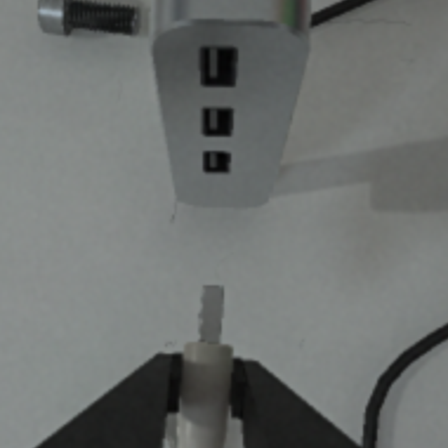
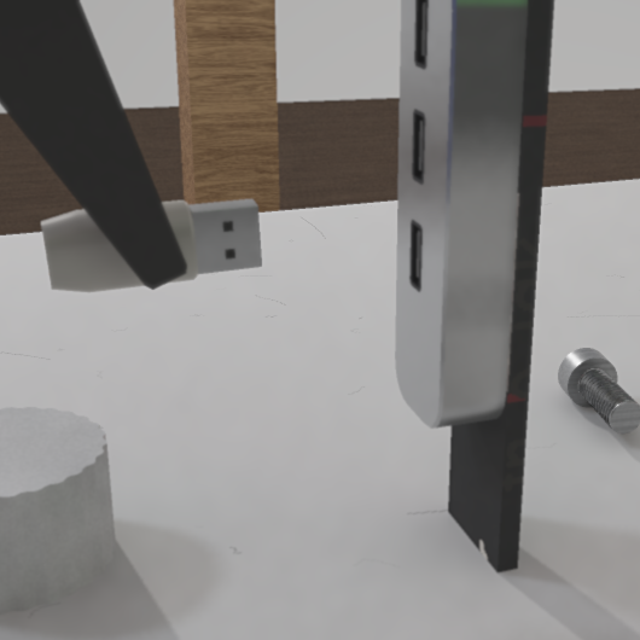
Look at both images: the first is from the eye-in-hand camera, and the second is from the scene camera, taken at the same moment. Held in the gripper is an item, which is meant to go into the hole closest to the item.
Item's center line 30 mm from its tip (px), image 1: (202, 429)
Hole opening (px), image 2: (416, 255)
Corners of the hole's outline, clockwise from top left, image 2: (412, 222), (421, 229), (419, 288), (411, 281)

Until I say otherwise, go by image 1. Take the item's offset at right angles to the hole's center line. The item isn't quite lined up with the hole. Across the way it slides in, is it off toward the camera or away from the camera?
toward

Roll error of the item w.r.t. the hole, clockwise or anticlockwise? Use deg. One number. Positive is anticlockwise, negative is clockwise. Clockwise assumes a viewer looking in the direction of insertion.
-3
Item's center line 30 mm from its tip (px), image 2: (86, 251)
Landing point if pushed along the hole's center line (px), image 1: (218, 150)
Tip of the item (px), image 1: (212, 289)
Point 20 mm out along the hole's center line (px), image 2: (318, 264)
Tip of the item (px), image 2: (257, 232)

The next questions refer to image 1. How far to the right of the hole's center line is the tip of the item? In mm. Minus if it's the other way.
+0.3
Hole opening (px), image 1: (216, 162)

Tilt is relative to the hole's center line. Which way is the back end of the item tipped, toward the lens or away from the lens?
Away from the lens

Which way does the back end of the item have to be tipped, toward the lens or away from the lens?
Toward the lens
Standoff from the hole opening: 31.6 mm
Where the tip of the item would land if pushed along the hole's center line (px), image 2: (417, 221)

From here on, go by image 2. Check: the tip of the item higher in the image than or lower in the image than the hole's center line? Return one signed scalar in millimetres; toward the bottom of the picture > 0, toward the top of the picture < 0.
-6.7
